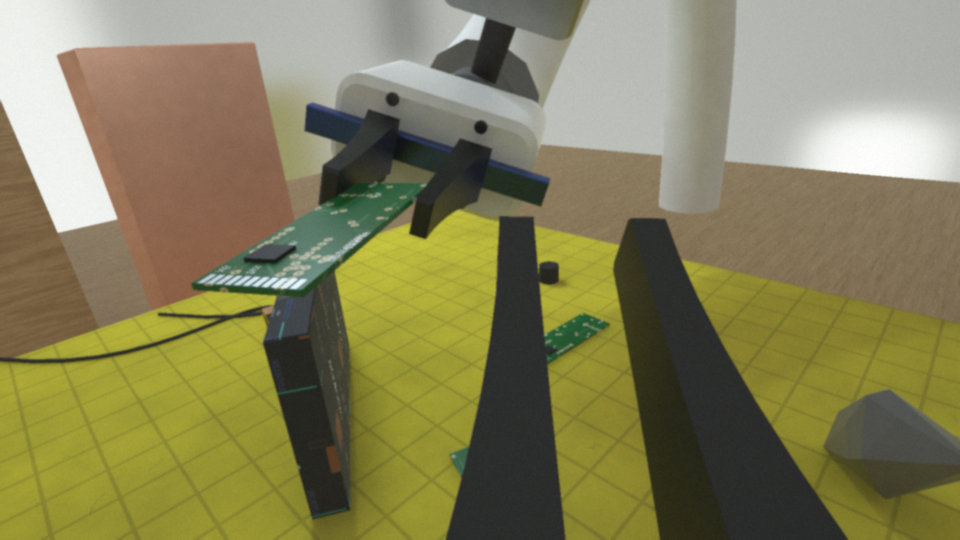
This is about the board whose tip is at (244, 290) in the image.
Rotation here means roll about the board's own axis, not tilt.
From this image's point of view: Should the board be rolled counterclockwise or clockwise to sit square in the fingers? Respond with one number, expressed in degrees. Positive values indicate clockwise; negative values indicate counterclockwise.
+20
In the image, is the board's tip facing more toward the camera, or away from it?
toward
